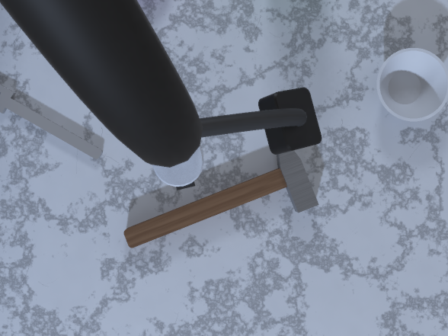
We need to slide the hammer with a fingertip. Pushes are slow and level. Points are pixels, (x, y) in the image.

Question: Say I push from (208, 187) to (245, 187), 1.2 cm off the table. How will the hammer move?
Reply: It slides, and turns counterclockwise by about 10° (seen from above).
